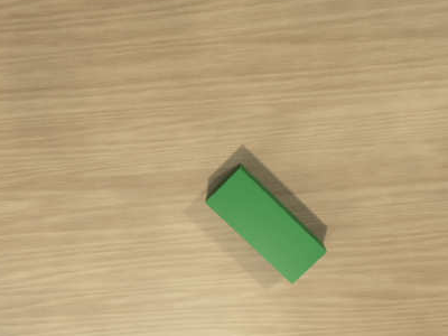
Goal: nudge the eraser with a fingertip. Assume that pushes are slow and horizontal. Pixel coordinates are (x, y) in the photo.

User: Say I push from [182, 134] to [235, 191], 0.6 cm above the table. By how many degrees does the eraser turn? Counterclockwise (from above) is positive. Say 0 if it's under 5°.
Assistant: 0
